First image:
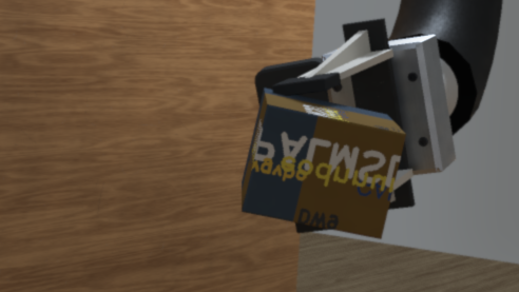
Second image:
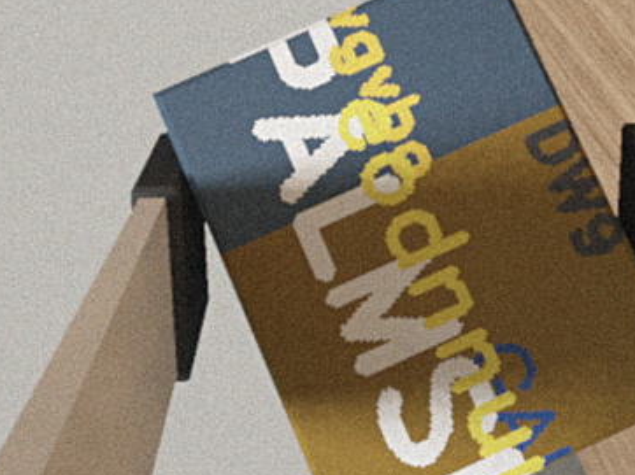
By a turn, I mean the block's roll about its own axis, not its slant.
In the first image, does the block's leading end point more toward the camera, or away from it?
Toward
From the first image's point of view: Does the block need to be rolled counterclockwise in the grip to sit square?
Yes
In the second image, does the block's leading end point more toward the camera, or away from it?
Away
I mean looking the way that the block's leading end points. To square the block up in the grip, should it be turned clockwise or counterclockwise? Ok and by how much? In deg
23° clockwise
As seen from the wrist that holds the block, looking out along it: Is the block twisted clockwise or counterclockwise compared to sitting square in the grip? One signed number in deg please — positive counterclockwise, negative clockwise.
23
